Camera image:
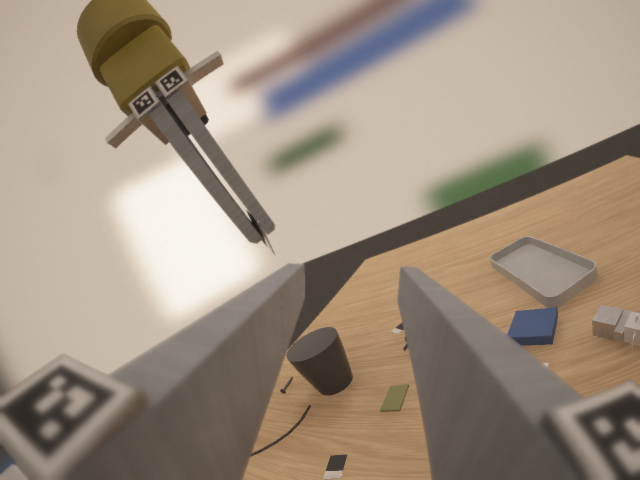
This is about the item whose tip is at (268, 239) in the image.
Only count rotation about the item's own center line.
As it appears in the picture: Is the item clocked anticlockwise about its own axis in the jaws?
No

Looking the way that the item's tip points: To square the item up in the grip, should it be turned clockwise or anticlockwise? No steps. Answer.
Clockwise

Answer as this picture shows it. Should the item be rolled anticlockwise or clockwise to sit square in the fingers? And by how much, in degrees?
Anticlockwise, 13.3 deg

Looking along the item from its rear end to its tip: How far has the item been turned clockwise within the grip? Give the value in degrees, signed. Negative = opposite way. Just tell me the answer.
-13.3
